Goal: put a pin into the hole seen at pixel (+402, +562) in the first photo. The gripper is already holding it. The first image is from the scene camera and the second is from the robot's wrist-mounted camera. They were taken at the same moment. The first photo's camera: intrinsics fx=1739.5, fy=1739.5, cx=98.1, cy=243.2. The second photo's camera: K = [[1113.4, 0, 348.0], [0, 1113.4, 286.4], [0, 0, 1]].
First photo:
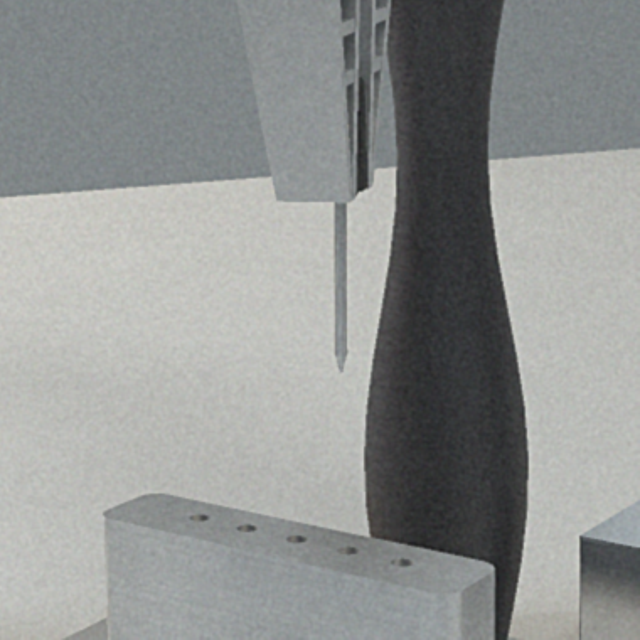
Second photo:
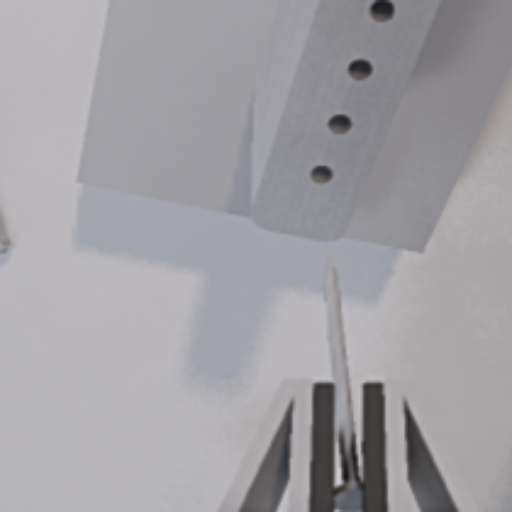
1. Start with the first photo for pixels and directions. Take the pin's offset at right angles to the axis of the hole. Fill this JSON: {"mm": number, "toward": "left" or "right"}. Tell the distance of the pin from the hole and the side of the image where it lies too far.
{"mm": 8.4, "toward": "left"}
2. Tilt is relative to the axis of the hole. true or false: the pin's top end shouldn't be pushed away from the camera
true
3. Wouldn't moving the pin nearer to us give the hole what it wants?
Yes
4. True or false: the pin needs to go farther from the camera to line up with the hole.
False
